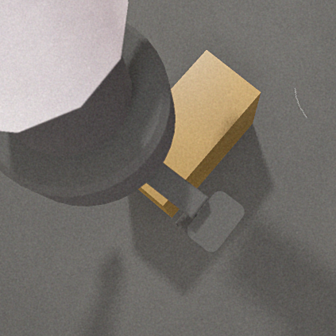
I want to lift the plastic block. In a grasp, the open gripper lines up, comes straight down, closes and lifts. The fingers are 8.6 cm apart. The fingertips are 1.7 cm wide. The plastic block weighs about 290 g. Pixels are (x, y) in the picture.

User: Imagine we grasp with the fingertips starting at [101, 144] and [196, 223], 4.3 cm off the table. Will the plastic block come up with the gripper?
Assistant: Yes
